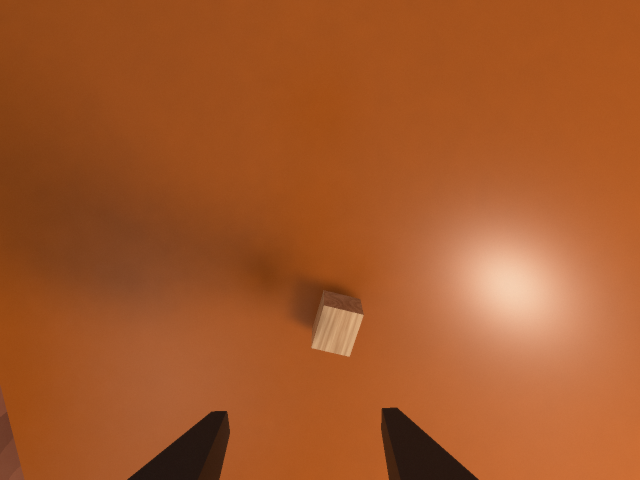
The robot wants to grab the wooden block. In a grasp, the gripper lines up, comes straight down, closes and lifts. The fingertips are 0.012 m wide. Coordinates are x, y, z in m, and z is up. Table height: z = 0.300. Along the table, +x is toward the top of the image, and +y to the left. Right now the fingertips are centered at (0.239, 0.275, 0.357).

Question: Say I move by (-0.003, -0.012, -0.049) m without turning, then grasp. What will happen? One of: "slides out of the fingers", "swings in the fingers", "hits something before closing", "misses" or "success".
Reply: slides out of the fingers
